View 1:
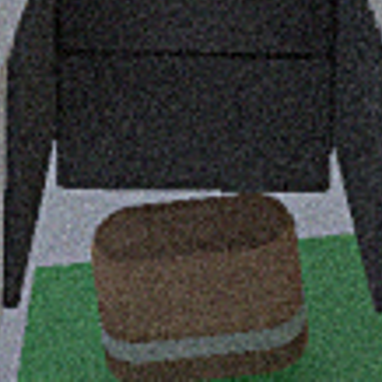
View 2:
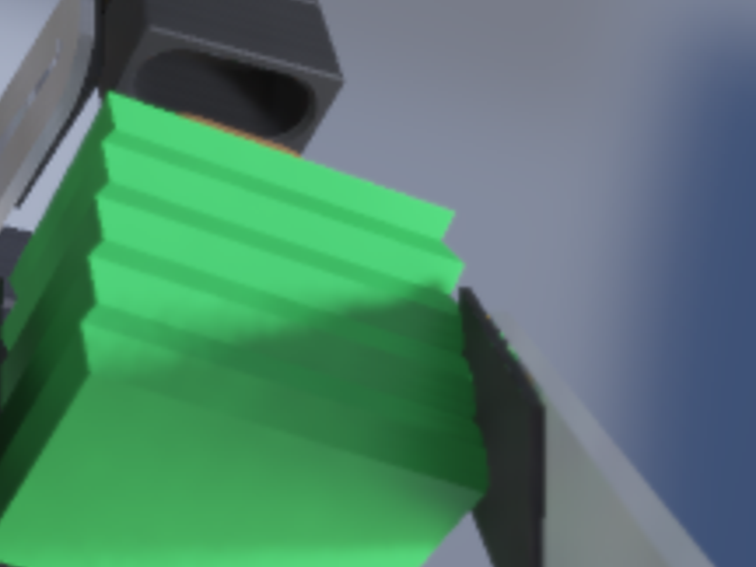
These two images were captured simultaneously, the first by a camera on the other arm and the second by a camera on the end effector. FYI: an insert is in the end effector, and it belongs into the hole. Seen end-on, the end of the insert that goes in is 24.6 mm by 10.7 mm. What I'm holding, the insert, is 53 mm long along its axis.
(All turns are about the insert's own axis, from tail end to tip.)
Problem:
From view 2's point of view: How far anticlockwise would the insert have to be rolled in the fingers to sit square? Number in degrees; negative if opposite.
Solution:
23
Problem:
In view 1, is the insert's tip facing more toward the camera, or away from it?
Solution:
toward
